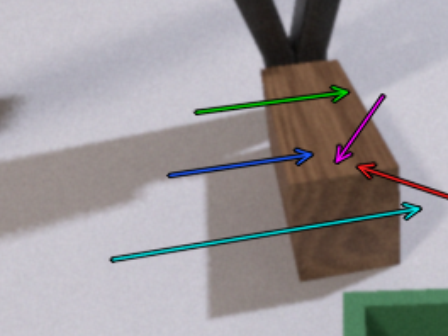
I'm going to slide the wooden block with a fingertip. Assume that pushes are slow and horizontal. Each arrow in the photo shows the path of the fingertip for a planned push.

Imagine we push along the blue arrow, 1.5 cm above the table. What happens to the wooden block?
It slides along with almost no turn.
